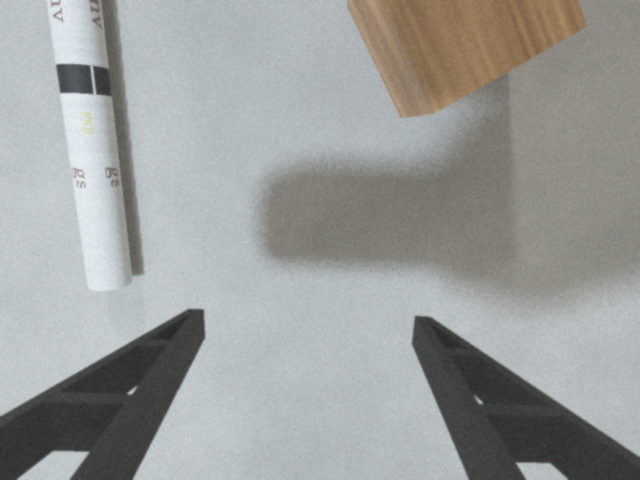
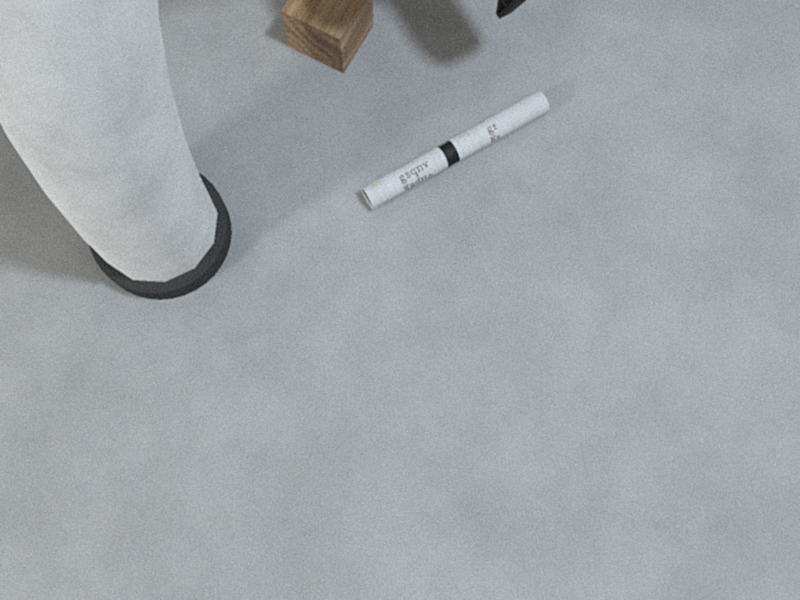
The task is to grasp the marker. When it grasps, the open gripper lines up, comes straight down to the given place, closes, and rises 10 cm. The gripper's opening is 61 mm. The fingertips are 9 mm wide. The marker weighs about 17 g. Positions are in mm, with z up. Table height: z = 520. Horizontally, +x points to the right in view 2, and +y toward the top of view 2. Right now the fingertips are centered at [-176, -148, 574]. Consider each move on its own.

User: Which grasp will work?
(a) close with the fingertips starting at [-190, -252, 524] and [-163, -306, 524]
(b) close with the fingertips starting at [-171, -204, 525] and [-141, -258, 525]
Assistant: (b)
